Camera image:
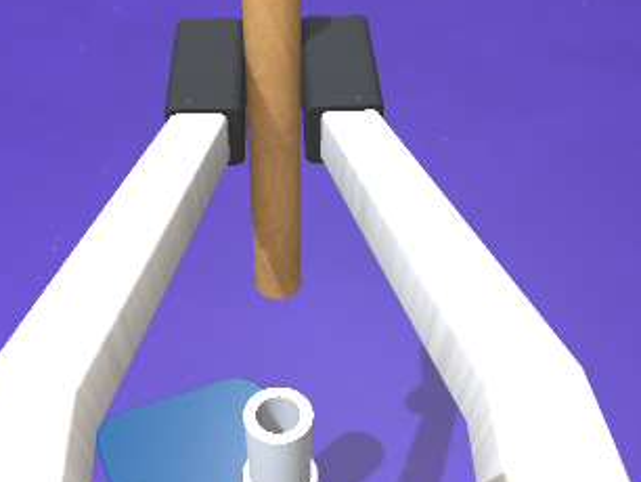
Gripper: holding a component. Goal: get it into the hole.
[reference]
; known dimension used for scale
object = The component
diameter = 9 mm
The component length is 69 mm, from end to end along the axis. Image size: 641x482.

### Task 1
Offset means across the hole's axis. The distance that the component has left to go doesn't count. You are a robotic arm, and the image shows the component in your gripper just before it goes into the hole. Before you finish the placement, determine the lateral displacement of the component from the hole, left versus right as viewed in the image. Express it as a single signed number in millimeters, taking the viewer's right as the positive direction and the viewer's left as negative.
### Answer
+0.8 mm
